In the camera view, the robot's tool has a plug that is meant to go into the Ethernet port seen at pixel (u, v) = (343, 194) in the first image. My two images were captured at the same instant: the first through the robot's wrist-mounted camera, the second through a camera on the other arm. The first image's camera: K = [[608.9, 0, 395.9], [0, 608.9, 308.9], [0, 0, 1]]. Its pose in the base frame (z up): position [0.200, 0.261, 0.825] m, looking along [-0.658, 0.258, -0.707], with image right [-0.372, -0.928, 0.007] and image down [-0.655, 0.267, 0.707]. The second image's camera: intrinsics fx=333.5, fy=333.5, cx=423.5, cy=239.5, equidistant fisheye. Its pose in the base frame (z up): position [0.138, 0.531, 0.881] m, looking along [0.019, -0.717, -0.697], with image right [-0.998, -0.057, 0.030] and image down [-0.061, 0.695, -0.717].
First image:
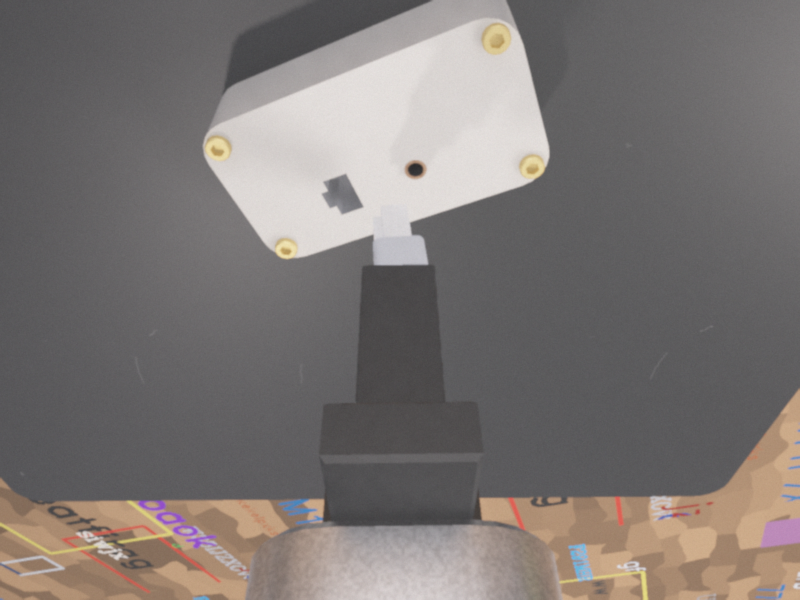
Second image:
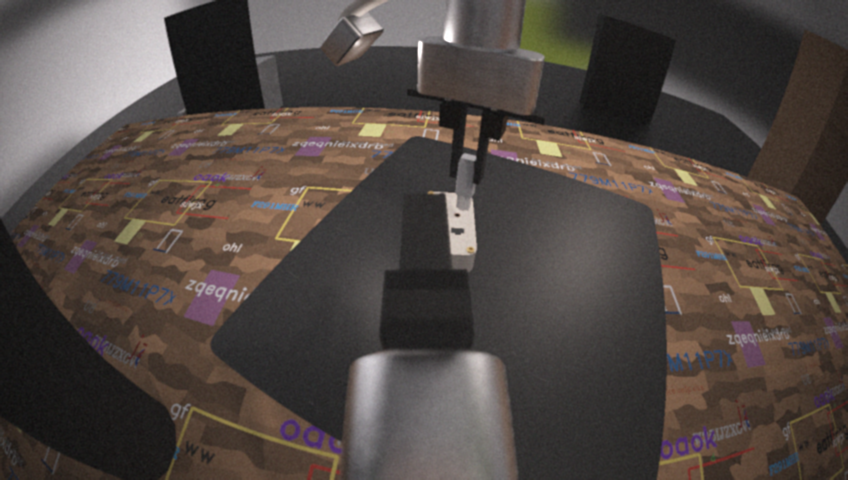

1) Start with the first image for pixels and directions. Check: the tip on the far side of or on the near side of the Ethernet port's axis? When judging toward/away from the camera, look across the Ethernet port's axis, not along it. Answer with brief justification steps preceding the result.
The first image: tip at (394, 222), Ethernet port at (343, 194)
The second image: tip at (463, 207), Ethernet port at (457, 230)
Let g be the gap along the axis, d the offset away from the first image's camera, and s the offset to the right in the first image
s ≈ 14.0 mm
In the first image it looks 5.8 mm out along the axis: 0.57 g + 0.82 d - 0.06 s = 5.8
In the second image it looks 21.1 mm out along the axis: 0.74 g - 0.23 d + 0.63 s = 21.1
Solving: g = 15.7 mm, d = -2.8 mm
So: near side
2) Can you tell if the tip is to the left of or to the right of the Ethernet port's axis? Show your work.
Tip at (394, 222), Ethernet port at (343, 194)
Gap along the axis ≈ 15.6 mm
Pushed straight in, it lands at (393, 189)
Its miss has a component of 49.8 px right
Scale that way ≈ 3.57 px/mm
Offset = 49.8 / 3.57 = 13.9 mm
So: right
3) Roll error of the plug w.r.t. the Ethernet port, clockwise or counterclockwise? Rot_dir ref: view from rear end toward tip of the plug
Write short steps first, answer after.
Across its tip, its midline runs from (377, 223) to (410, 222)
Matched to the Ethernet port, that would run from (378, 228) to (409, 217)
So it's rolled about 21° clockwise
So: clockwise
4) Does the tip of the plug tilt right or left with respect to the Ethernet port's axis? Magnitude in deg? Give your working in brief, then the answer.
Tip at (394, 222)
10 mm back along its center line: (396, 246)
If it were straight, that would be at (394, 247)
The difference has a component of 2.6 px right
At about 4.0 px/mm, that's 2.6 / 4.0 = 0.6 mm
Its rear end leans asin(0.6 / 10) = 3° that way, so its tip points left
So: left, 3 degrees
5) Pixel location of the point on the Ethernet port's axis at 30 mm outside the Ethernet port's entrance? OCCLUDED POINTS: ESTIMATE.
(337, 264)
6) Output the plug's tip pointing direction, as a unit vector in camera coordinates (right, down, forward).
[-0.07, -0.69, 0.72]
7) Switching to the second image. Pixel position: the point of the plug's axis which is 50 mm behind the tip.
(469, 157)
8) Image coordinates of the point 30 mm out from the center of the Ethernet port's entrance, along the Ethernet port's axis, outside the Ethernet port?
(461, 204)
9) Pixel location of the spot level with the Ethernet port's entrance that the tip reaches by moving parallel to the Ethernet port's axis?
(461, 220)
